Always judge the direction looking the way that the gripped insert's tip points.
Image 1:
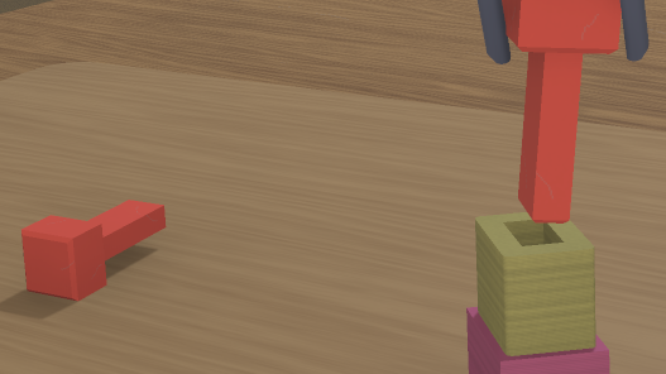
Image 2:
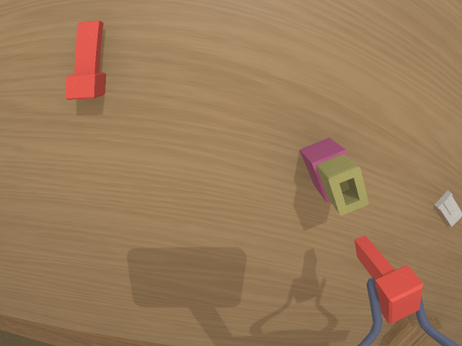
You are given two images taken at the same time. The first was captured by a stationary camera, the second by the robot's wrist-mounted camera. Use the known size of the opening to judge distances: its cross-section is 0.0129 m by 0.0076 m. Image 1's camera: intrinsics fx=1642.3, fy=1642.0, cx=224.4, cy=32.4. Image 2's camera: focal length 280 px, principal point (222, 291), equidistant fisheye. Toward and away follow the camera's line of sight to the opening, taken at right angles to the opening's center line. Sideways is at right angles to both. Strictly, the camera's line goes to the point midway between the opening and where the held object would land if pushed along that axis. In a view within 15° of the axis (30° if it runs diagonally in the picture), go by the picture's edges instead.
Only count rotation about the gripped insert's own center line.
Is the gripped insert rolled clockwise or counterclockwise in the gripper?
Counterclockwise

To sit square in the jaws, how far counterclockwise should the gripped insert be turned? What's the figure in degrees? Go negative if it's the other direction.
-21
